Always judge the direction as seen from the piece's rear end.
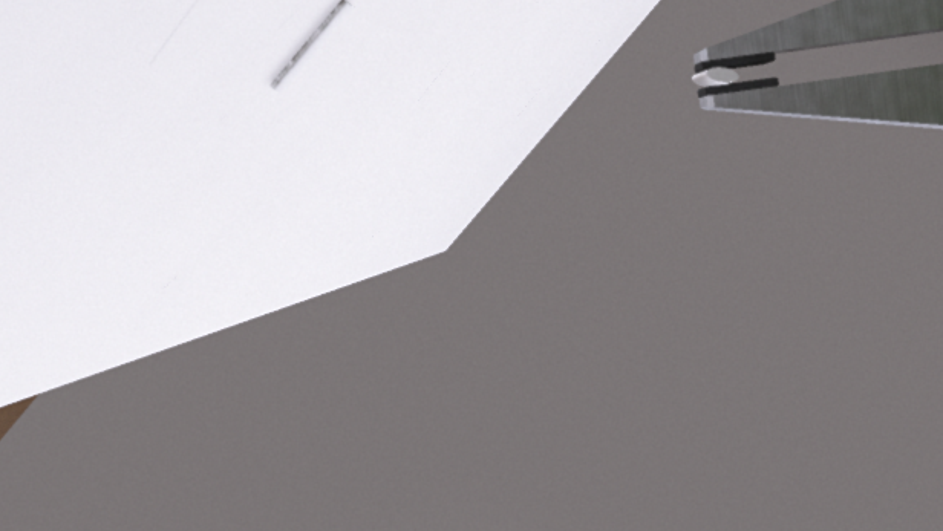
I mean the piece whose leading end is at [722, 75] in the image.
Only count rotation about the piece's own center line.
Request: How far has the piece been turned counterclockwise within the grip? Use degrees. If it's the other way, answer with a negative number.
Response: 16
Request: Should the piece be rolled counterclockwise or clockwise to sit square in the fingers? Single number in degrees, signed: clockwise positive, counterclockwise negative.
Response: 16
